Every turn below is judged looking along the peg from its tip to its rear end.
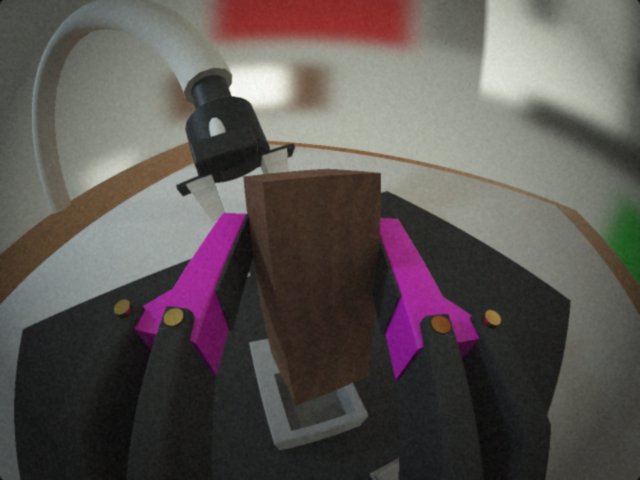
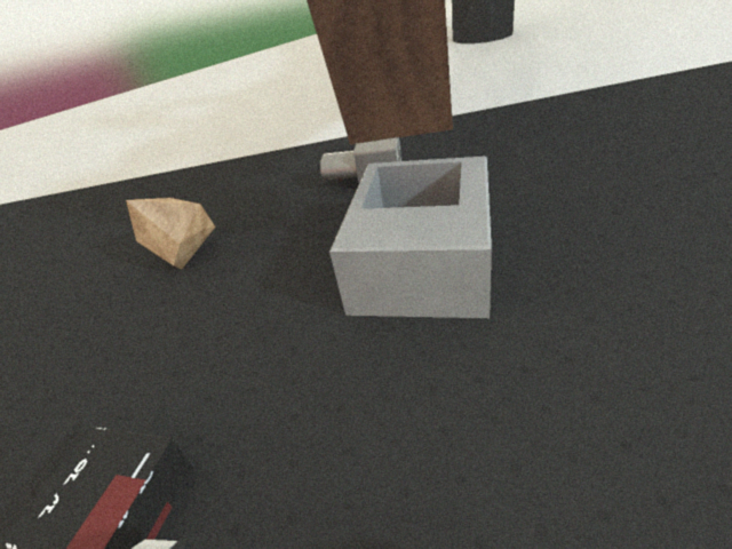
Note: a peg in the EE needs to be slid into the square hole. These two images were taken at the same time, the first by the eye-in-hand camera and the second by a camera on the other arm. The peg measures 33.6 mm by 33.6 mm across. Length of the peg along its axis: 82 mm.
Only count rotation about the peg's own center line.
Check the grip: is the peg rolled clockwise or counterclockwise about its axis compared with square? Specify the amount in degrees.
24° clockwise
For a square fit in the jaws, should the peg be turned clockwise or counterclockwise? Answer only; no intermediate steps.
counterclockwise
